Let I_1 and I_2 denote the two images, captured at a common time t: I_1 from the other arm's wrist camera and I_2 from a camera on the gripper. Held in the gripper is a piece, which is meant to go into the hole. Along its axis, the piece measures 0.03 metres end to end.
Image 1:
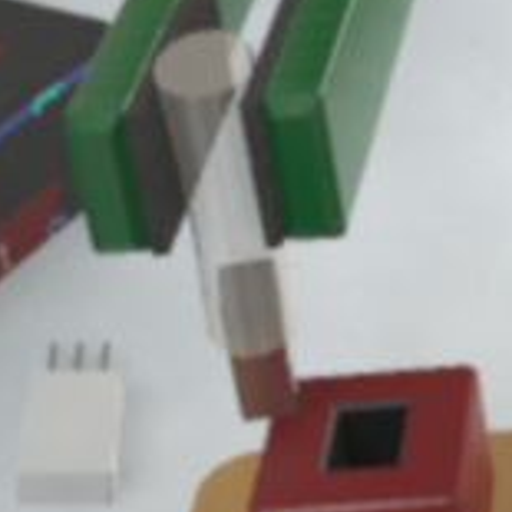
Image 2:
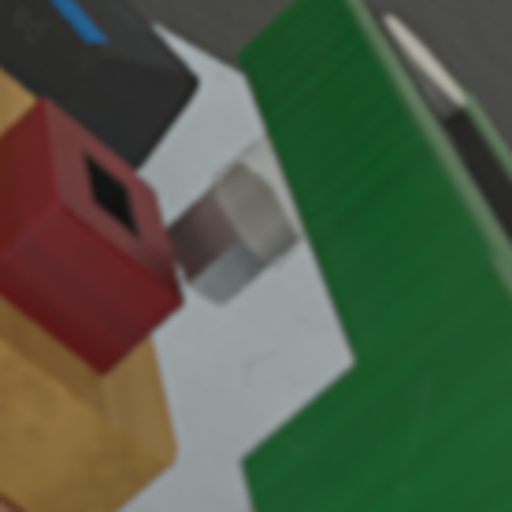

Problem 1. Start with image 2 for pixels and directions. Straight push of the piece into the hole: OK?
Not yet. Twist the piece 10.0 degrees clockwise, as seen from its back end. Move the piece 10 mm up in the image and 1 mm away from the camera. Then slide it straight in.
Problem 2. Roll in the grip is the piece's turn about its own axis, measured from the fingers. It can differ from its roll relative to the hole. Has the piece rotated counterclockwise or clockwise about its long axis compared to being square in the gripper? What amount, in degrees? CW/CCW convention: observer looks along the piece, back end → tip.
counterclockwise, 11.9 degrees
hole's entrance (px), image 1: [365, 435]
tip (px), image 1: [268, 395]
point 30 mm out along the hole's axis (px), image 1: [304, 91]
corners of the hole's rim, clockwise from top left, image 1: [336, 407], [406, 401], [395, 464], [323, 469]
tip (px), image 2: [190, 269]
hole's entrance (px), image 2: [111, 194]
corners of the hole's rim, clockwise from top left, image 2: [84, 151], [126, 186], [138, 238], [94, 202]
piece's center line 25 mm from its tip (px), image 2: [387, 92]
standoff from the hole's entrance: 1 mm
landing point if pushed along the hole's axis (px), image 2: [181, 277]
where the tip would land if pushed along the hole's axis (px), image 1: [271, 407]
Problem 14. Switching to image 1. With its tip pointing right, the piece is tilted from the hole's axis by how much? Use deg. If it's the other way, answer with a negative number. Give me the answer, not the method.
0.0
